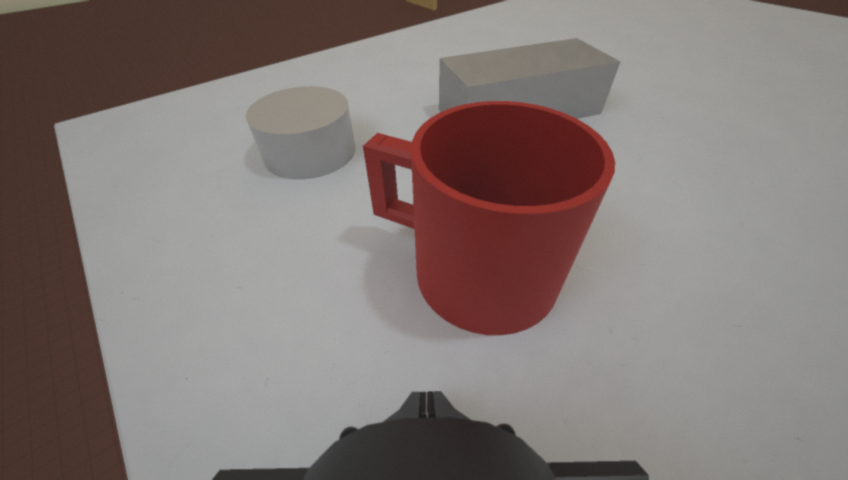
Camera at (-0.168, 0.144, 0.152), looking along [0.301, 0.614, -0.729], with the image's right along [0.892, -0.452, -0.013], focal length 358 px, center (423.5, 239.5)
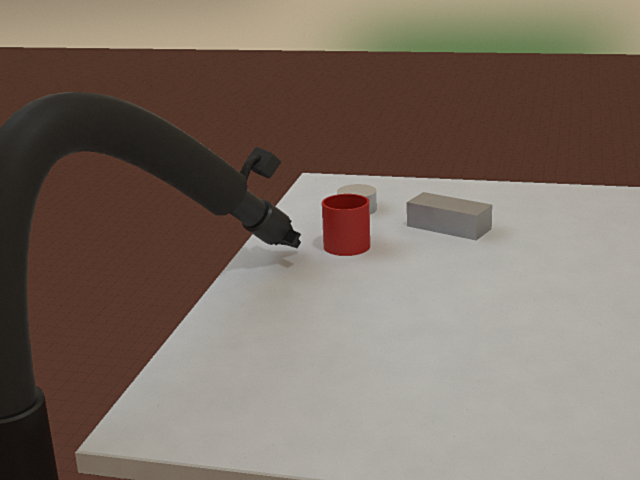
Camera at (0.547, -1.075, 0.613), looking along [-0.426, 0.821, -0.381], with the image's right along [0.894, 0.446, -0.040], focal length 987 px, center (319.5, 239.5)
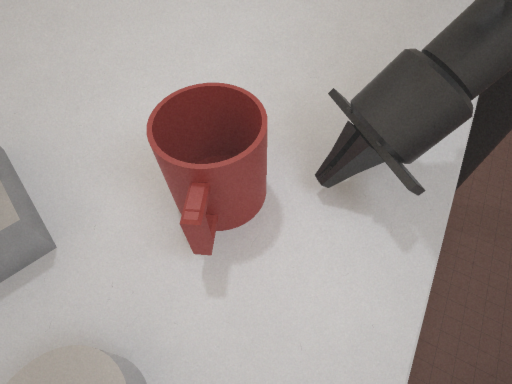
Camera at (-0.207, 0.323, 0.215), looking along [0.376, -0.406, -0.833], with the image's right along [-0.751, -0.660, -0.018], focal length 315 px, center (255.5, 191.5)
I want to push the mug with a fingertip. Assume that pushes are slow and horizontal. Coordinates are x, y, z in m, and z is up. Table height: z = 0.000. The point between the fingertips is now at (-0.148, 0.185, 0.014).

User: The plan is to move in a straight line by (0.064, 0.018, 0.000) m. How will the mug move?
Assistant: It slides, and turns counterclockwise by about 20° (seen from above).

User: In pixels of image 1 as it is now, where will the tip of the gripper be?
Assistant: (534, 301)

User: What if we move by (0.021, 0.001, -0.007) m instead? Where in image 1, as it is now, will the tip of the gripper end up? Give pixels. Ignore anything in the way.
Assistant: (471, 383)

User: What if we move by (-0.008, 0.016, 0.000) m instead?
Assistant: (391, 377)
